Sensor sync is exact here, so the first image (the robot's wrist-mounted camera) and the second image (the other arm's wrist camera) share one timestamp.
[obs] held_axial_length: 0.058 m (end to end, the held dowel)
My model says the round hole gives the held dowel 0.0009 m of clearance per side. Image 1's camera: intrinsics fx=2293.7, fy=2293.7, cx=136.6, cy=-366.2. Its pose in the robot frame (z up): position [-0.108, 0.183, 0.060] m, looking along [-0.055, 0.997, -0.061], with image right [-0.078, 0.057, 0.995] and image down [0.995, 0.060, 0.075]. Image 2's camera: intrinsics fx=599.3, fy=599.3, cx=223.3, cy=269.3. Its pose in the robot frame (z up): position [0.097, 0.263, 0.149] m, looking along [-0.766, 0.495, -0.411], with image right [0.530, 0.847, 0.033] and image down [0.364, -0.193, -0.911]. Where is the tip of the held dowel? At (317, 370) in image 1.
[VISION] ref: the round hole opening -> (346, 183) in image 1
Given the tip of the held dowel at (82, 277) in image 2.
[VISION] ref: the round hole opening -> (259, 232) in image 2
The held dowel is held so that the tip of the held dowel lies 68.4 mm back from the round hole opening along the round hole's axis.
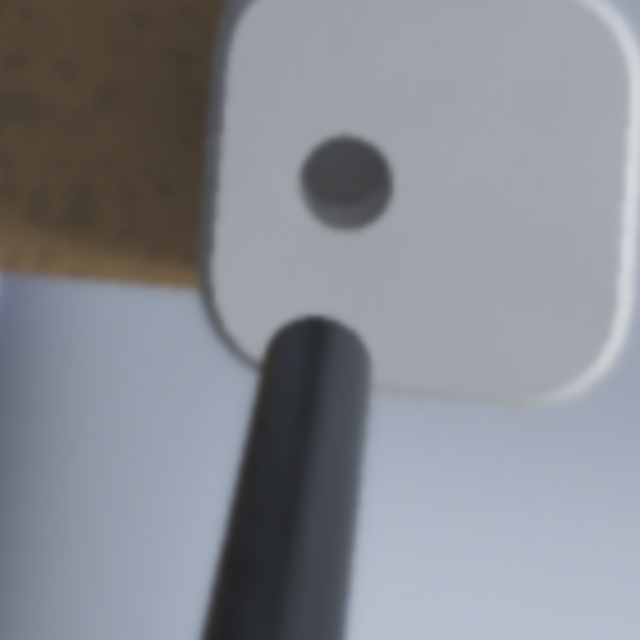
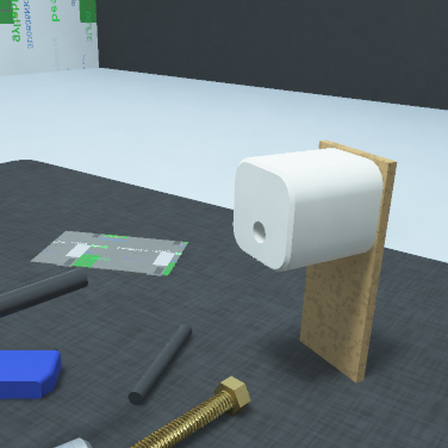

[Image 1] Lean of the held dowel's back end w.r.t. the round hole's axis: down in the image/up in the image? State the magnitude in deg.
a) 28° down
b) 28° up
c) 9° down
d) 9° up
c
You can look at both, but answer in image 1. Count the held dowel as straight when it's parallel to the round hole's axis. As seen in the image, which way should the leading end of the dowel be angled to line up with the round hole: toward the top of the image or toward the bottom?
bottom
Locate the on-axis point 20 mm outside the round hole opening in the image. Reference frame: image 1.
(355, 223)
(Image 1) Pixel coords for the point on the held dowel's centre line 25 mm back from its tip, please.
(283, 576)
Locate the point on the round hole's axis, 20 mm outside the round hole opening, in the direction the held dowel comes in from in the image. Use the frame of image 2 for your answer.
(212, 240)
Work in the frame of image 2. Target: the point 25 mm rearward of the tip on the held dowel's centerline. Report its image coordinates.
(7, 303)
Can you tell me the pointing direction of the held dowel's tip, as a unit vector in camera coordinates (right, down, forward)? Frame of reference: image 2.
[0.76, -0.31, 0.57]
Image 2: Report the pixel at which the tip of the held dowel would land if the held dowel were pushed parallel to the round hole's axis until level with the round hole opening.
(258, 242)
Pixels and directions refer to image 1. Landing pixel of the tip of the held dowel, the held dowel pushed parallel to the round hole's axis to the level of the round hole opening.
(299, 182)
